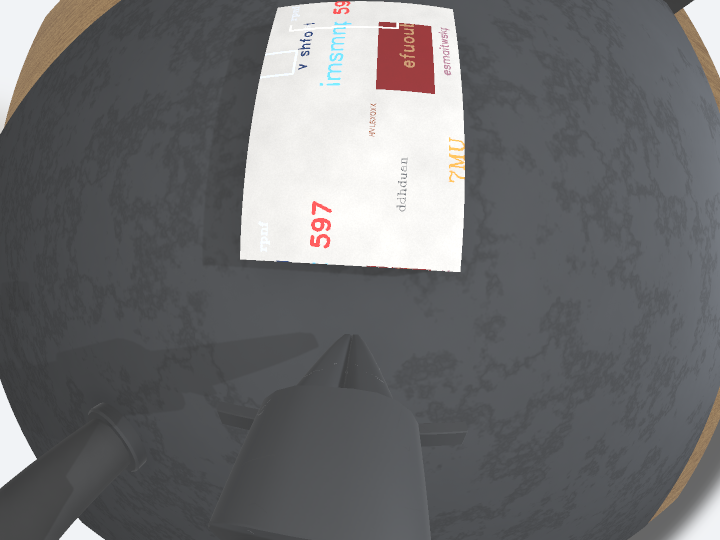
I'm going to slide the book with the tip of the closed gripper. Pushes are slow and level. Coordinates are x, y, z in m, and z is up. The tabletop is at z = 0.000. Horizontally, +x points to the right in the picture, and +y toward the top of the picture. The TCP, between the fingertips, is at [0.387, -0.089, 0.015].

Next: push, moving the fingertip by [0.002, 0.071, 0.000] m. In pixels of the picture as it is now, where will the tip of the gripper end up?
[354, 218]

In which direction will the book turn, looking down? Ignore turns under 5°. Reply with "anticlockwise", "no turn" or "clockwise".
no turn

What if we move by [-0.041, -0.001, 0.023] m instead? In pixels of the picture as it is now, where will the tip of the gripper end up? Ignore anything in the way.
[272, 354]

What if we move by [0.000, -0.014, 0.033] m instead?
[346, 388]

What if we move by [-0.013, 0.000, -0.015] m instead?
[333, 332]

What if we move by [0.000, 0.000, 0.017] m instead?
[349, 351]

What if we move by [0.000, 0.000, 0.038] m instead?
[345, 368]

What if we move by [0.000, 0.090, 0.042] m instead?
[343, 165]

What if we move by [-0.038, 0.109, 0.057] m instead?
[247, 118]
